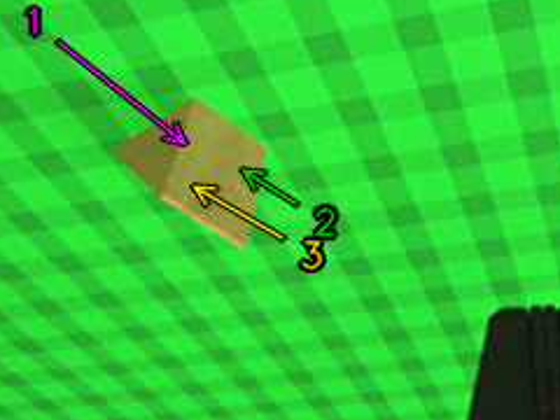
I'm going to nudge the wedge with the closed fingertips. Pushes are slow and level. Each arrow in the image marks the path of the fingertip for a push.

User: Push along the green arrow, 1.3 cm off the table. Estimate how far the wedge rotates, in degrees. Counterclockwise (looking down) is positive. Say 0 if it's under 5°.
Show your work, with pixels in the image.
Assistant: The push goes from (297, 204) to (243, 170).
In the image, it goes mostly left.
The center of mass is at (194, 173).
The push's line passes above the center of mass.
Pushing left, above the center of mass, turns it counterclockwise.
Answer: 26
